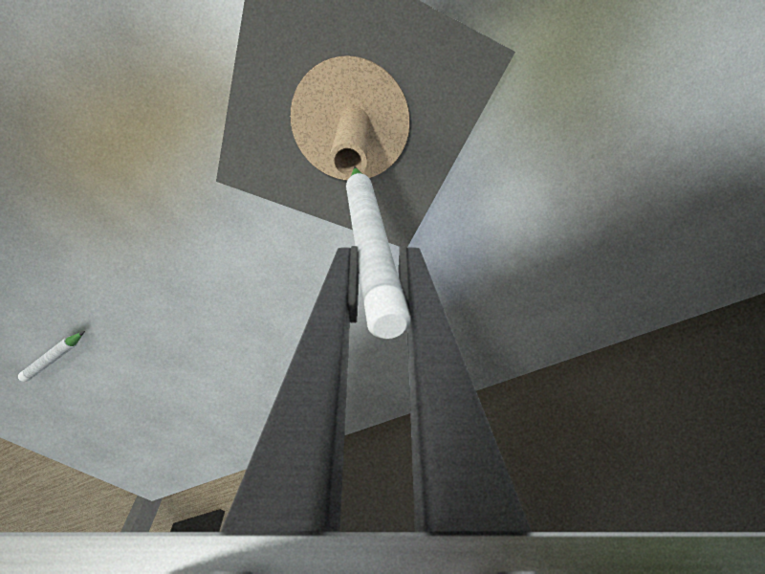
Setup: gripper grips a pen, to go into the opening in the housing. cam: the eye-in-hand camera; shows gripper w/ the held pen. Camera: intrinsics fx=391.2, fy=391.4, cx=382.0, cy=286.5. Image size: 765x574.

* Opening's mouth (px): (347, 161)
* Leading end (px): (355, 167)
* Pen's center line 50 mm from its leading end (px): (369, 233)
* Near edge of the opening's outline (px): (349, 148)
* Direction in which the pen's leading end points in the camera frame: [-0.13, -0.60, 0.79]
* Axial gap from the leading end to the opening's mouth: 1.3 mm
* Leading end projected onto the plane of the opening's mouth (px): (355, 166)
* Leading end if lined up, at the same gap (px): (347, 163)
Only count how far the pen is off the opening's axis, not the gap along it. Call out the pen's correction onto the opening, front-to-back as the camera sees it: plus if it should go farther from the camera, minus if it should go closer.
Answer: -1.2 mm
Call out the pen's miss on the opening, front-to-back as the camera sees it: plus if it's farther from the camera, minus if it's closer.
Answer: +1.2 mm
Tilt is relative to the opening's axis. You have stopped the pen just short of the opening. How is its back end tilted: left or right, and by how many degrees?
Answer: Right, 7°
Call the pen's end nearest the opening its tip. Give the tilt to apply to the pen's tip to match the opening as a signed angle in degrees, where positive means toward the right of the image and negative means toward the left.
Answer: +7°
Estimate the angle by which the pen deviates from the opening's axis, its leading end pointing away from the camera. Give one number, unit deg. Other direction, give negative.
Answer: +4
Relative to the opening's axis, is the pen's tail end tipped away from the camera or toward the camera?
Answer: Toward
